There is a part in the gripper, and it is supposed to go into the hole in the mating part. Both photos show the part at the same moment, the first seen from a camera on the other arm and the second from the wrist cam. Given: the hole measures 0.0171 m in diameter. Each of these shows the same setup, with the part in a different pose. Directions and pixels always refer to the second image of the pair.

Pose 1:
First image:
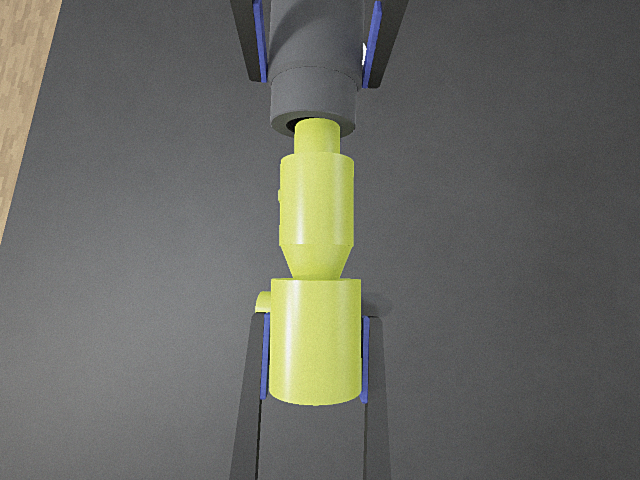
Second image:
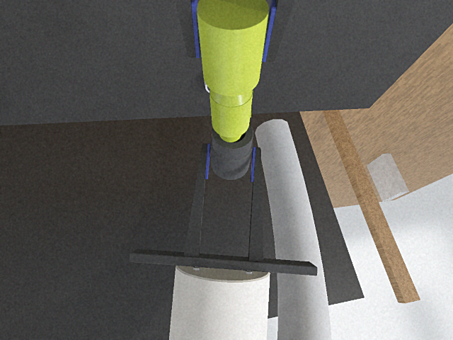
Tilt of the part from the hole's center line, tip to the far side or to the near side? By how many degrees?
far side, 1.8°
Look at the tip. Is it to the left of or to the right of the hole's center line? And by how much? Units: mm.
left, 1.5 mm
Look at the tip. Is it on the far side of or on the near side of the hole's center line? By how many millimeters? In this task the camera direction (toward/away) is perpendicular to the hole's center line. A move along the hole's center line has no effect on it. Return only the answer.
near side, 1.9 mm

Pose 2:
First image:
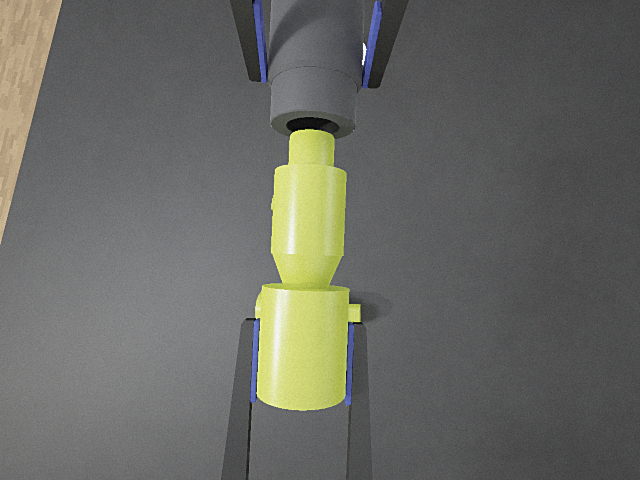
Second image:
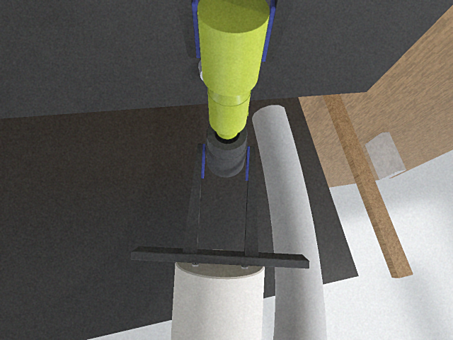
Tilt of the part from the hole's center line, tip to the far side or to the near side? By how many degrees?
0.0°
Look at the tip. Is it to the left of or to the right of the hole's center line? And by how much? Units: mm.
0.0 mm
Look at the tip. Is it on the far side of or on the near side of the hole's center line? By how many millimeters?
0.0 mm

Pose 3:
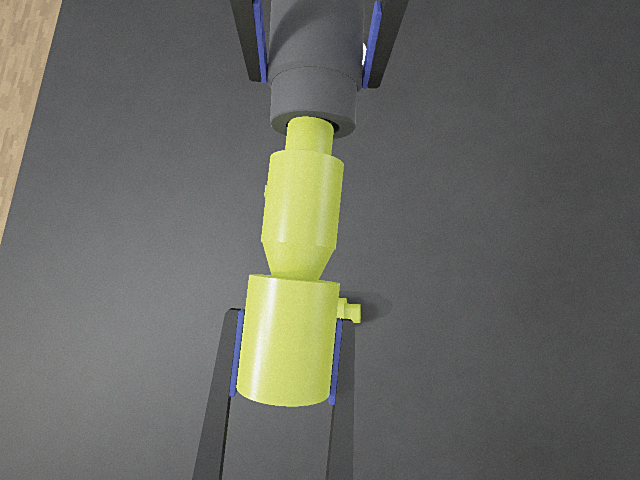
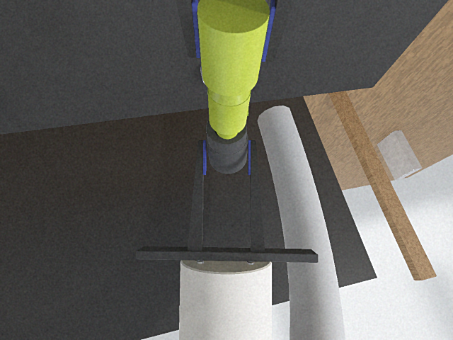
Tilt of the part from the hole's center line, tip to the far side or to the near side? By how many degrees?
far side, 1.9°
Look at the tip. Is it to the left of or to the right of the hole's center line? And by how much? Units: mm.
right, 0.4 mm
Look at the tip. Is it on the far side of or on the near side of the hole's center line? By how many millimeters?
near side, 3.0 mm

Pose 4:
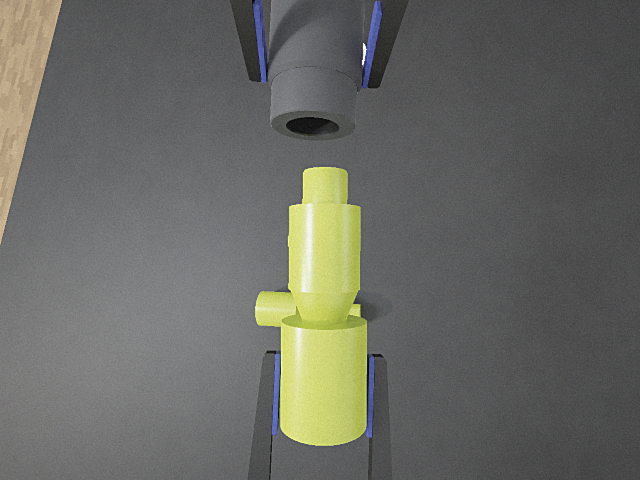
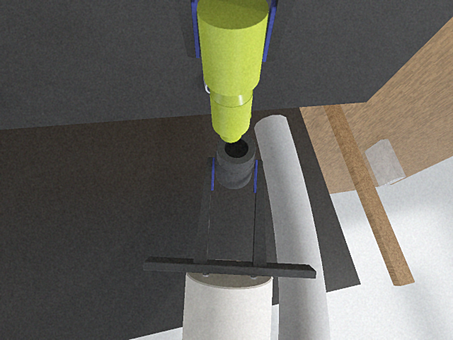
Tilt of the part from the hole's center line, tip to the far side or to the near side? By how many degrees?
near side, 1.2°
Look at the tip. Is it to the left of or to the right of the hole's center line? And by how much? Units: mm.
left, 4.9 mm
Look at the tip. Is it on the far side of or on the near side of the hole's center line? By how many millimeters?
far side, 1.2 mm

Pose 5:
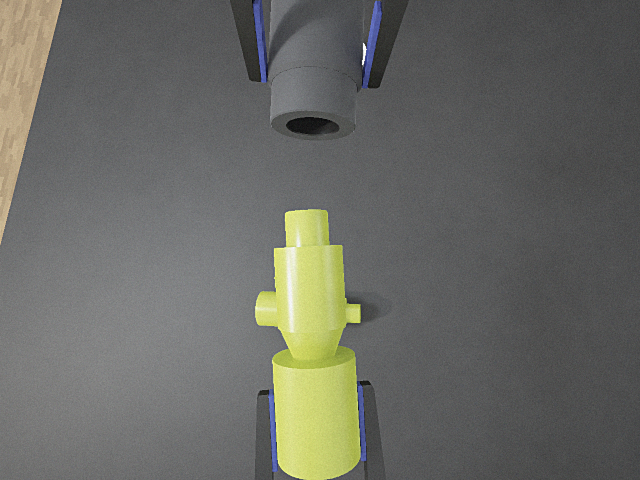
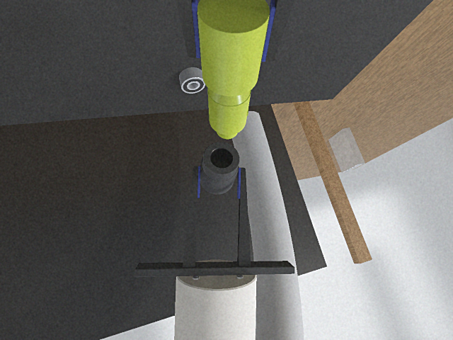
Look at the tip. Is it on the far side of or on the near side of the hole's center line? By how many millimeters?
far side, 7.0 mm

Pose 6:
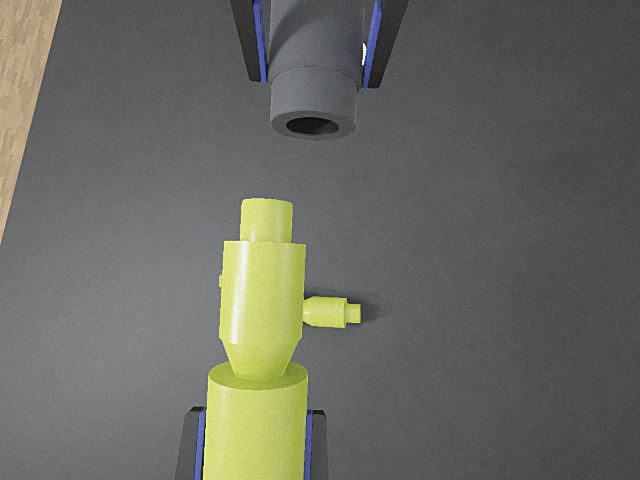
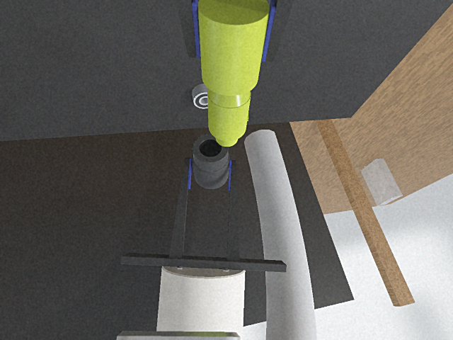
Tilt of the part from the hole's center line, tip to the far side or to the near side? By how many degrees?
near side, 0.4°
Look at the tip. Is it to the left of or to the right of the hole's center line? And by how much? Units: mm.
right, 11.8 mm
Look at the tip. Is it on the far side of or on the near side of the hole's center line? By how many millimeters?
near side, 12.5 mm
